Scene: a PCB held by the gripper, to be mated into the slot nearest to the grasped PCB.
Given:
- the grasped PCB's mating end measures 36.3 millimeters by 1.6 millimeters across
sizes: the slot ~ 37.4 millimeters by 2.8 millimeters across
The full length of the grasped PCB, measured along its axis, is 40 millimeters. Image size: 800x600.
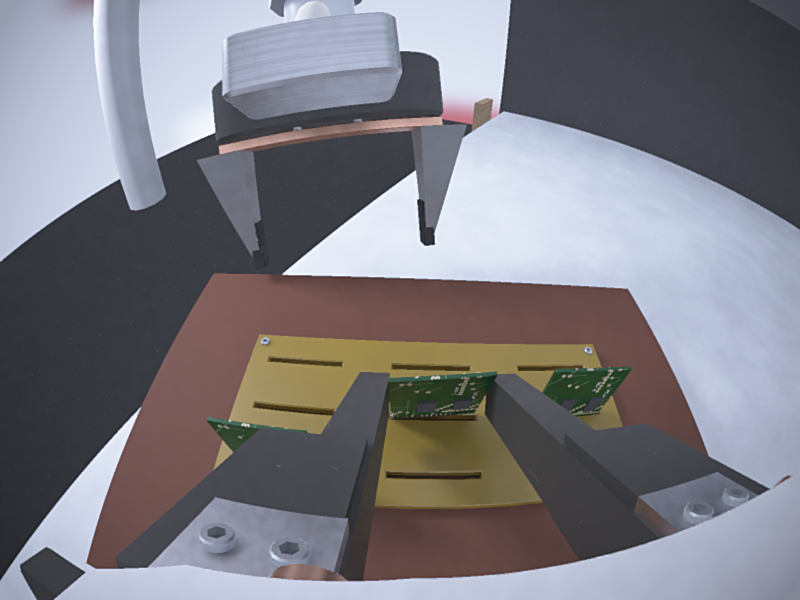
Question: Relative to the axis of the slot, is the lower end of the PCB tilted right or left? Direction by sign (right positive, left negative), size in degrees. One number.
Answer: -2
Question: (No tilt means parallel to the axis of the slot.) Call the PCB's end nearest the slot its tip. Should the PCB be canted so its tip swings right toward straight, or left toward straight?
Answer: Right
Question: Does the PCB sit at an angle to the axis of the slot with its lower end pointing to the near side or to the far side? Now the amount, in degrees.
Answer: far side, 11°
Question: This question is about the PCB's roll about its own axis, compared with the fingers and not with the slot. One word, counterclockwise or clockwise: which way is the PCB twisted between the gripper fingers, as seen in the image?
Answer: counterclockwise
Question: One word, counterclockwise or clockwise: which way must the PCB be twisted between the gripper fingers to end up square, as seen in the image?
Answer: clockwise
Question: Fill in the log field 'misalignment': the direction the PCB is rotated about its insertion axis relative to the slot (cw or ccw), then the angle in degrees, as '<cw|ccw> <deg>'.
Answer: ccw 5
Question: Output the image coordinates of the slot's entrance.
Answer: (433, 417)
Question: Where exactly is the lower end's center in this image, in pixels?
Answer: (432, 414)
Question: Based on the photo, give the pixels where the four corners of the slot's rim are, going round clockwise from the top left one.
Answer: (389, 412), (476, 414), (476, 419), (389, 418)
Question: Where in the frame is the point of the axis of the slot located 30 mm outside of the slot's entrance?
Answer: (441, 377)
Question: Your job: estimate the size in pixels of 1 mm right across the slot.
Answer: 2.3
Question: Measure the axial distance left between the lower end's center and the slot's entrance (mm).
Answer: 1.2 mm
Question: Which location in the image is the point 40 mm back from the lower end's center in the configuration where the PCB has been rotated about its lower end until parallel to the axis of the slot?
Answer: (443, 357)
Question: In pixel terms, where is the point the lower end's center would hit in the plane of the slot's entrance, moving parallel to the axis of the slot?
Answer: (432, 416)
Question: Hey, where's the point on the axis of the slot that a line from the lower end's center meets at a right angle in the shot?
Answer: (433, 415)
